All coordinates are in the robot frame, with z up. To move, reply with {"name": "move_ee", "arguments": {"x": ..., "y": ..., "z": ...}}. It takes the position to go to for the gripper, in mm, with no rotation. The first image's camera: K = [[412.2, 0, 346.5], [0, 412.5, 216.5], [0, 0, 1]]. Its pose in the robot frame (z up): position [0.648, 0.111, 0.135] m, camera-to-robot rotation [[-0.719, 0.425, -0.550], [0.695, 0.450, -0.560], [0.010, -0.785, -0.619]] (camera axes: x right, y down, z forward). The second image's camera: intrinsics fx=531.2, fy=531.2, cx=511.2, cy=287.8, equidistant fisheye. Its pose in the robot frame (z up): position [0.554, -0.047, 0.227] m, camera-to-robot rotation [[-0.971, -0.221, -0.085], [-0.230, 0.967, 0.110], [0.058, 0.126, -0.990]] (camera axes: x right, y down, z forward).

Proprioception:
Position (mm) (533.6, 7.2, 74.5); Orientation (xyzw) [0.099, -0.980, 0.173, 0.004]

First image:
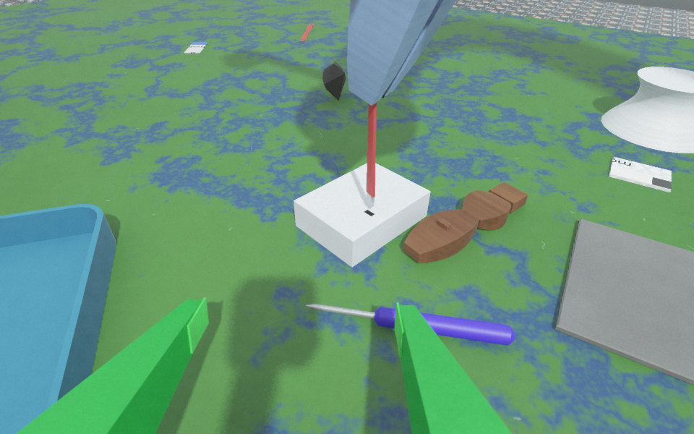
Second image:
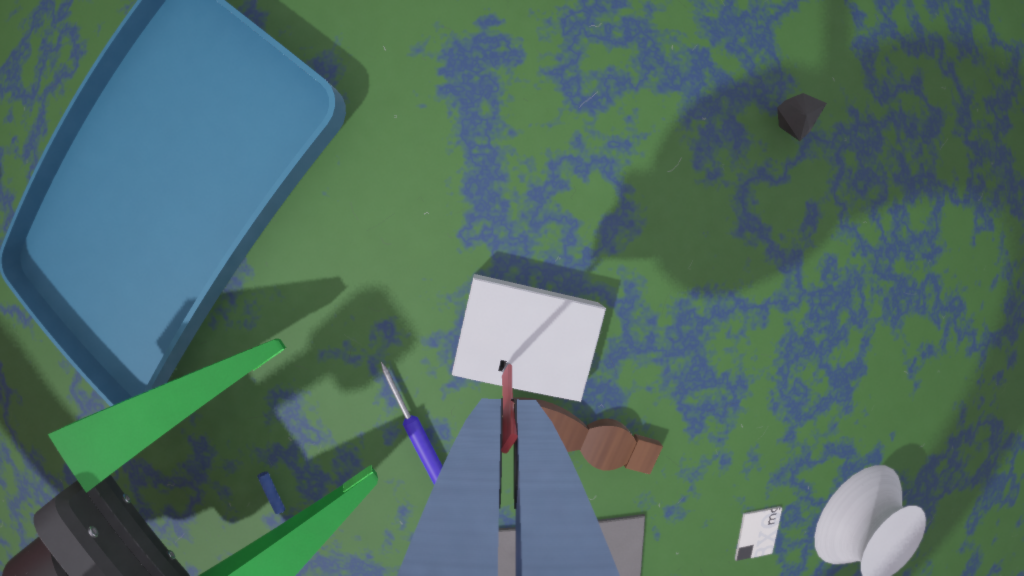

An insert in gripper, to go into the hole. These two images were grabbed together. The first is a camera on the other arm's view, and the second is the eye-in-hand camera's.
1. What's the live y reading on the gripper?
7.2

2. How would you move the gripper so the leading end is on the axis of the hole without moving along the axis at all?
{"name": "move_ee", "arguments": {"x": 535.1, "y": 8.1, "z": 74.5}}

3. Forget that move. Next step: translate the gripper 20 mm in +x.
{"name": "move_ee", "arguments": {"x": 553.6, "y": 7.2, "z": 74.5}}
